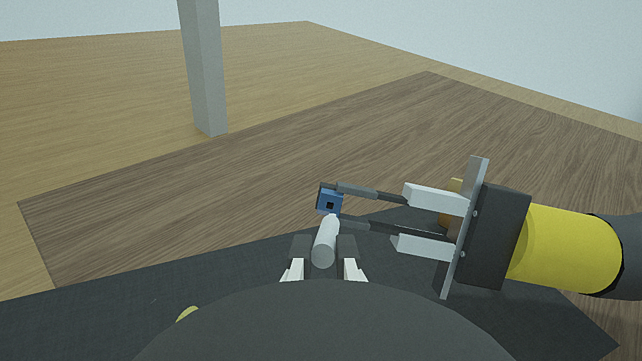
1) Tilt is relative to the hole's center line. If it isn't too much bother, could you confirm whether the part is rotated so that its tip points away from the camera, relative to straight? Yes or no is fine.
Yes
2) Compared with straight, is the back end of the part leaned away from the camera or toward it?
Toward the camera
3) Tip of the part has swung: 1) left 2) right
2
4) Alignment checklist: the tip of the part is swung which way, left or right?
right
